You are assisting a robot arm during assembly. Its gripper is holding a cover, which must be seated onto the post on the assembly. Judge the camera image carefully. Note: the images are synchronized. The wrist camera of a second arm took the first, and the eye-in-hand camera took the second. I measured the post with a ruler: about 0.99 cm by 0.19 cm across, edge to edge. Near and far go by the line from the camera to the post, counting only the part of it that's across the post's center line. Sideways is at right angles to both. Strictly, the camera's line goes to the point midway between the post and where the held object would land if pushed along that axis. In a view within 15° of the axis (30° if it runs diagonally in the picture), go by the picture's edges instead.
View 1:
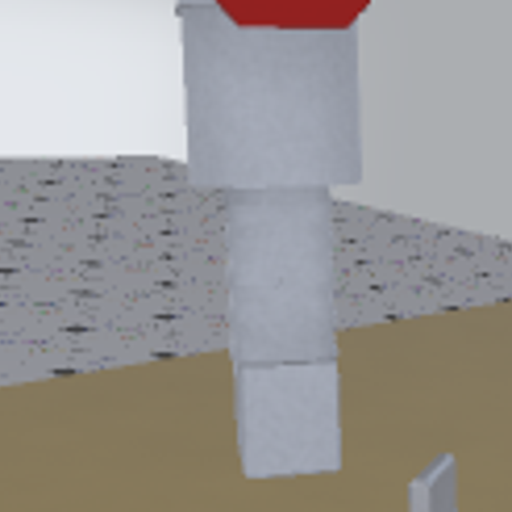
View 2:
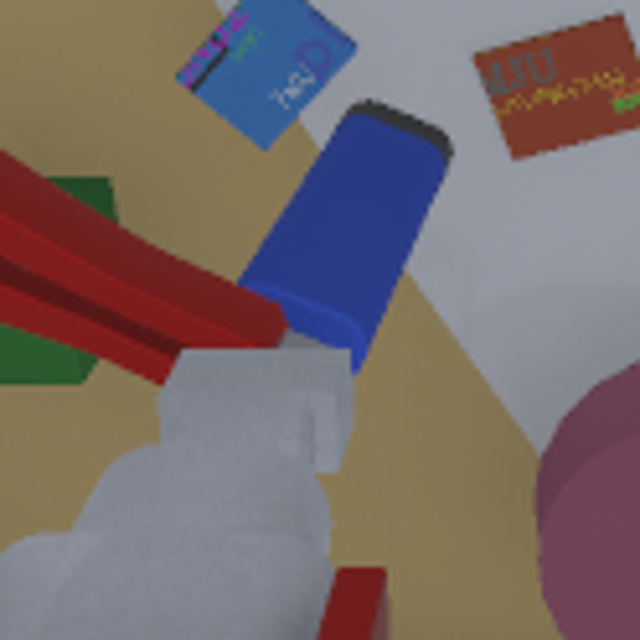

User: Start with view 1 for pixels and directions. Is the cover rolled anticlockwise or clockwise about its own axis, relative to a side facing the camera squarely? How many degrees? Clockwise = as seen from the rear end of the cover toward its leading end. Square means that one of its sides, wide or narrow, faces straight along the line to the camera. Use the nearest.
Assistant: anticlockwise, 4°
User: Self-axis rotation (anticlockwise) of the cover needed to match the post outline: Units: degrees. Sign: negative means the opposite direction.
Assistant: -23
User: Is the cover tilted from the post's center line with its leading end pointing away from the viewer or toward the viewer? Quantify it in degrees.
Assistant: toward, 2°
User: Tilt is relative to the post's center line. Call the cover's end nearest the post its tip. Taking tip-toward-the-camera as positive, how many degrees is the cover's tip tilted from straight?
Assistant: 2 degrees
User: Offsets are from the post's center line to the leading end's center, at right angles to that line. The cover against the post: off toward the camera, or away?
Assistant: away
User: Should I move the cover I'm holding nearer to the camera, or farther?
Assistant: I should move it nearer.
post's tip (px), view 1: [431, 466]
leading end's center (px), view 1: [287, 456]
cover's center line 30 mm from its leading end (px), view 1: [273, 127]
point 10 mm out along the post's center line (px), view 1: [427, 358]
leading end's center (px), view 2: [269, 385]
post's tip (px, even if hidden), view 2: [207, 496]
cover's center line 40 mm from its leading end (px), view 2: [168, 623]
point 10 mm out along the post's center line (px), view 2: [178, 548]
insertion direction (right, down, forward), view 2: [0.04, -0.26, 0.97]
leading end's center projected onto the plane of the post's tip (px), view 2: [270, 383]
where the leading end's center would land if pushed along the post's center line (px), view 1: [288, 461]
